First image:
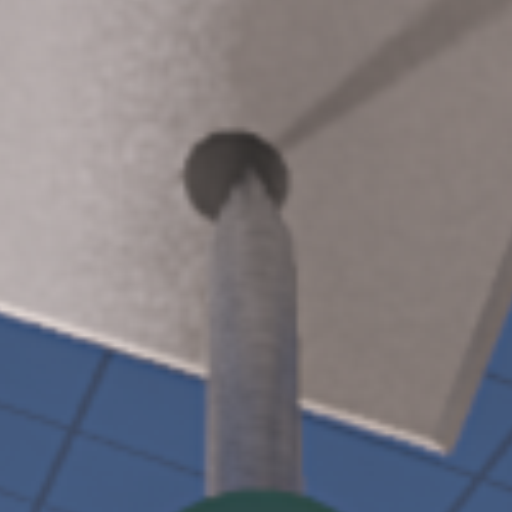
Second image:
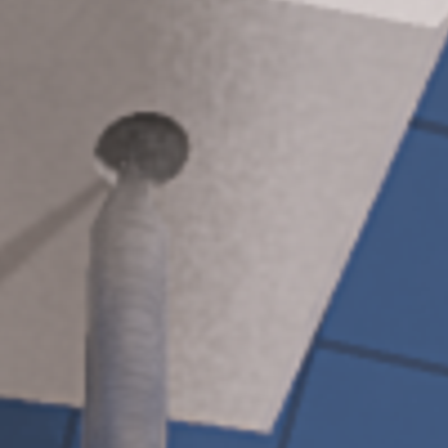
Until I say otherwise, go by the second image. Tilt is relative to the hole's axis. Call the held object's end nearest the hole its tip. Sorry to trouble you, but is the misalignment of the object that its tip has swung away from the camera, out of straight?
Yes
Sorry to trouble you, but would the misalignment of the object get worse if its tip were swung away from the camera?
Yes
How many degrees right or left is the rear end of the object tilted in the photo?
6.8° left.
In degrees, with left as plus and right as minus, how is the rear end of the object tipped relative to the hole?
+6.8°
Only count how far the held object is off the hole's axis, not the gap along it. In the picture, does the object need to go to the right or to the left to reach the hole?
It needs to go to the right.
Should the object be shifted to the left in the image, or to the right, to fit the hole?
It should be shifted to the right.
